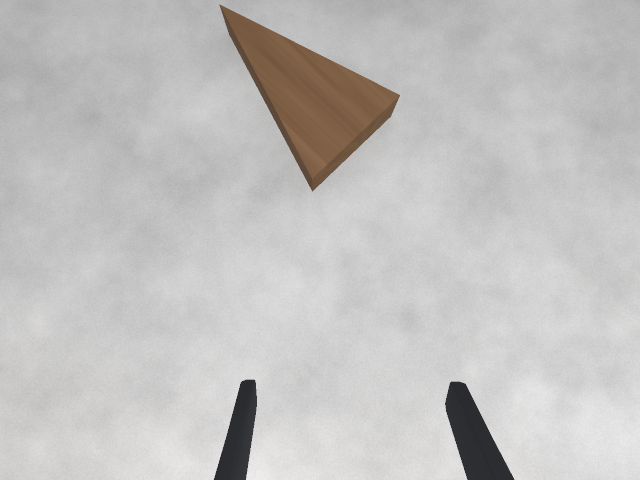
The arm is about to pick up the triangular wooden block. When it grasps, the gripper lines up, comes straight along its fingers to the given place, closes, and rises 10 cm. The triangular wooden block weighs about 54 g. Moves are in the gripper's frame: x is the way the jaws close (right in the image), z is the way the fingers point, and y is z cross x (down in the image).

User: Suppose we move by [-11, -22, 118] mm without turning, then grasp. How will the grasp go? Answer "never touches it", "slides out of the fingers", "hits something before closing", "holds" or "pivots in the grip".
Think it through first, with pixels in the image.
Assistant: Open fingertips: [264, 168] and [361, 170]
Their height above the table: 36 mm
Way in: clear.
Between the pads: nothing. They close 9 mm short of it.
Answer: never touches it
